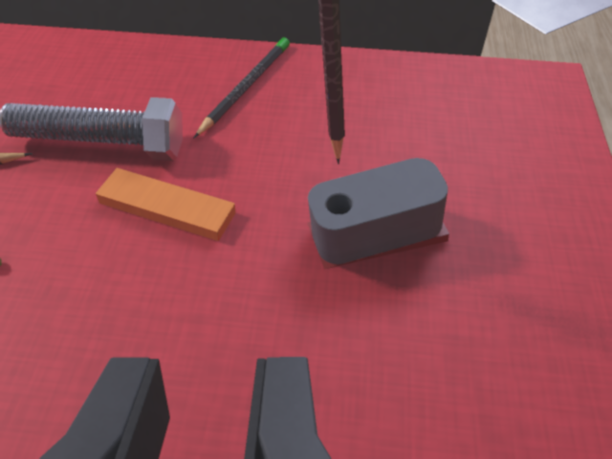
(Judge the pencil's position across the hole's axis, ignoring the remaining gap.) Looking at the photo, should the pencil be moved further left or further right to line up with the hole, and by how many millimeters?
Further left, 1 mm
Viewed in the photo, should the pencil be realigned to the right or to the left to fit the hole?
Left
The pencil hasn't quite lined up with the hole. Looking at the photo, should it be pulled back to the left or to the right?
It should be pulled back to the left.
